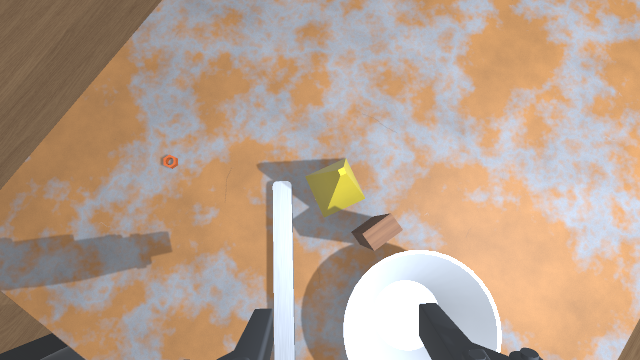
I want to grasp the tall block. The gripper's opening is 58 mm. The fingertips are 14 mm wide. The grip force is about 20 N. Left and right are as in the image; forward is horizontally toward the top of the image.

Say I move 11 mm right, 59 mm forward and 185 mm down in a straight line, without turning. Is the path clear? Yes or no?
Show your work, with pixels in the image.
Path of the gripper's tip: (346, 322) to (340, 204)
Height above the table: 217 mm to 33 mm
After 133 mm, a finger hits the tall block at (378, 230).
Answer: No
